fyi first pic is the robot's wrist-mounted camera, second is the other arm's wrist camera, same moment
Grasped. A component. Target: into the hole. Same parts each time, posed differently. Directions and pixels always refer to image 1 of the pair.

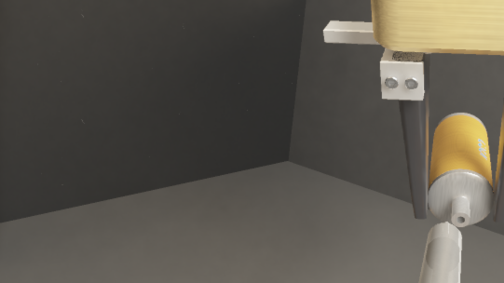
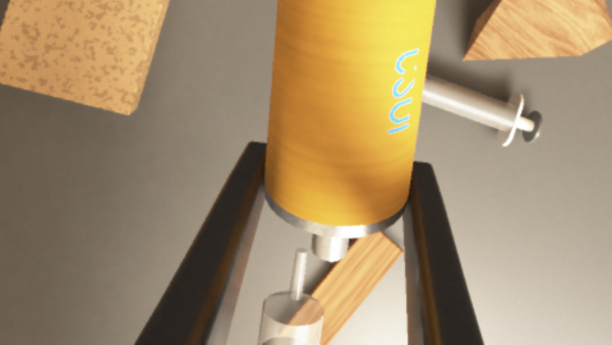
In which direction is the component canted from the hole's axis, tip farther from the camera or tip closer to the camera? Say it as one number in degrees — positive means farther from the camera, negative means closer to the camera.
13

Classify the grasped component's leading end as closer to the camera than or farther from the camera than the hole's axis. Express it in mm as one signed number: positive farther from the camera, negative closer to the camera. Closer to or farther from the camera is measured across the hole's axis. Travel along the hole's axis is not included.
0.9
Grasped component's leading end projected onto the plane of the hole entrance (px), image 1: (446, 220)
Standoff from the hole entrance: 2.5 mm

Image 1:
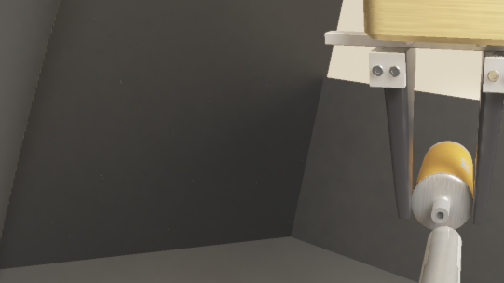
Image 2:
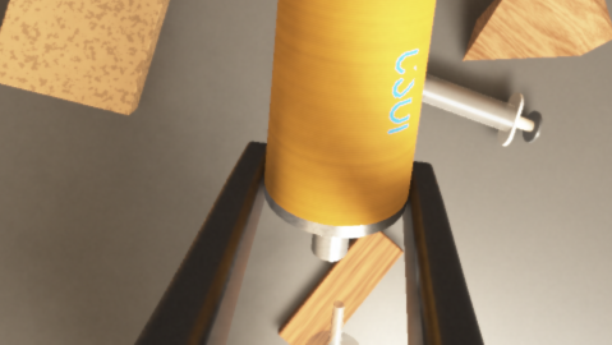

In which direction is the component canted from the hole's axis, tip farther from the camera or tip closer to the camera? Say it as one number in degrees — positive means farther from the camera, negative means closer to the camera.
2

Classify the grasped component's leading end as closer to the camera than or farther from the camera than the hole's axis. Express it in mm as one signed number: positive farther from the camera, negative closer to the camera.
-0.8
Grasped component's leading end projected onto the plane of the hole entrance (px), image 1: (447, 215)
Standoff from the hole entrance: 16.8 mm

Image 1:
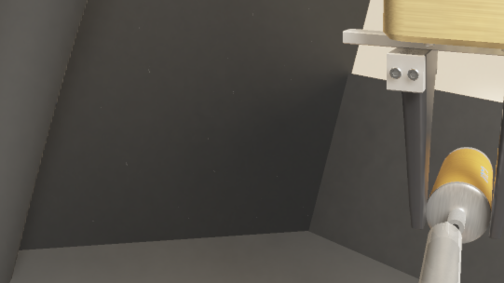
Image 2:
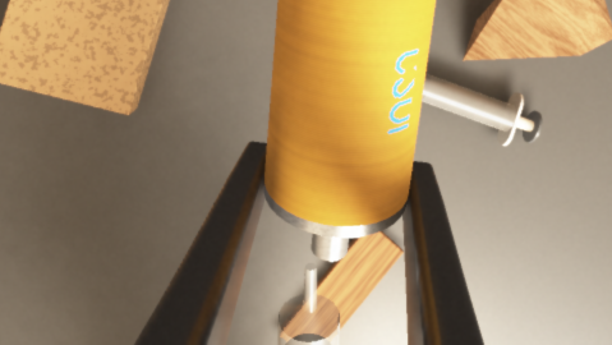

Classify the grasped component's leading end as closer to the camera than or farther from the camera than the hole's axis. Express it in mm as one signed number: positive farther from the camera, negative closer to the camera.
-2.8
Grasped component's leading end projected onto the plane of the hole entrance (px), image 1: (447, 221)
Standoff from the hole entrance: 3.6 mm

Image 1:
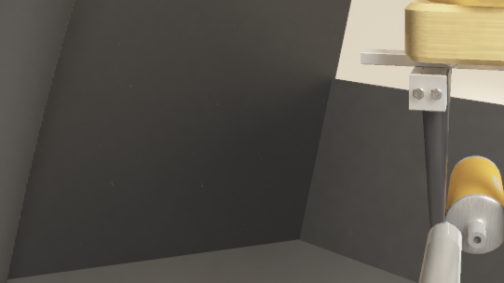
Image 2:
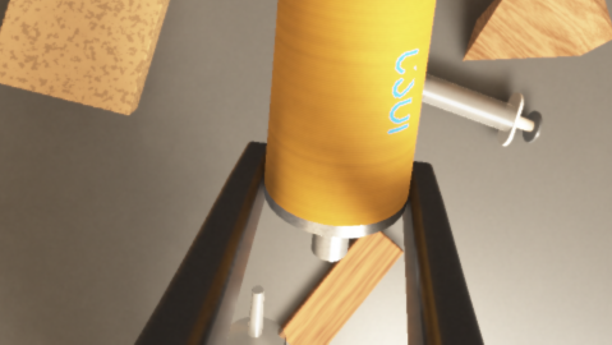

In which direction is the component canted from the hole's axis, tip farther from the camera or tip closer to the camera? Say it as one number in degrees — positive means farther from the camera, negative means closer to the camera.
0

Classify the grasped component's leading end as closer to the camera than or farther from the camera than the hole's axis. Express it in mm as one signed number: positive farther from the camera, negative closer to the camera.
-11.5
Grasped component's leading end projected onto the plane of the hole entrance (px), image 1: (447, 219)
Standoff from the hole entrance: 5.7 mm
